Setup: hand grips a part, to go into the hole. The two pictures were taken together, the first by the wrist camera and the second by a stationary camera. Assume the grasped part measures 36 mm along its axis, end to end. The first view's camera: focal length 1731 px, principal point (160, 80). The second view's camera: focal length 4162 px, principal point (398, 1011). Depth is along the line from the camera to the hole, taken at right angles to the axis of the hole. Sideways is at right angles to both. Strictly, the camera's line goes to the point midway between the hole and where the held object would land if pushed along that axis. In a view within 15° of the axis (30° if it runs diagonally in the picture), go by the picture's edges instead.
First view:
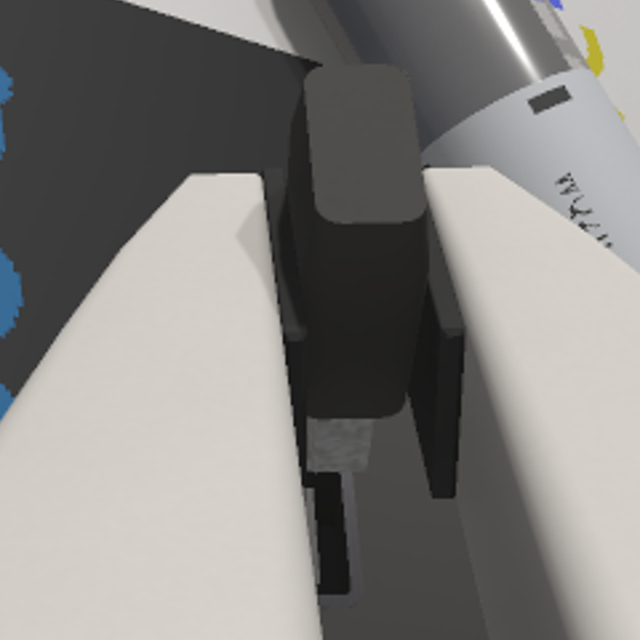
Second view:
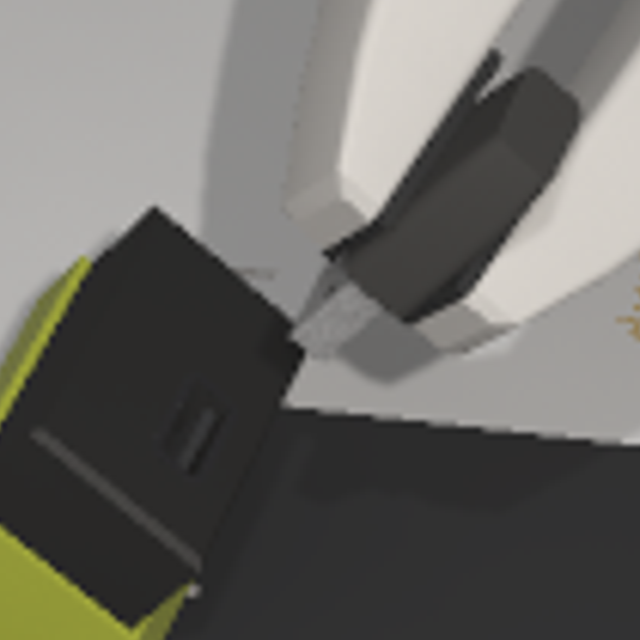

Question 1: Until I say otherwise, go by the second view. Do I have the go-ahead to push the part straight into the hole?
Yes. It's lined up and straight, so push it straight in.
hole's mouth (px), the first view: (319, 531)
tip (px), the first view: (333, 407)
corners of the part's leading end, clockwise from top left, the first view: (301, 346), (353, 344), (367, 472), (311, 474)
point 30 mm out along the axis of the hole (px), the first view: (338, 367)
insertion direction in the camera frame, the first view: [0.02, 0.64, 0.77]
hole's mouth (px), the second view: (195, 428)
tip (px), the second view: (321, 316)
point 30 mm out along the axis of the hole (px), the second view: (361, 280)
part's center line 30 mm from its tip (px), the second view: (501, 158)
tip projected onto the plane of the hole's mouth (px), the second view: (194, 429)
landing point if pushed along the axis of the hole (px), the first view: (319, 529)
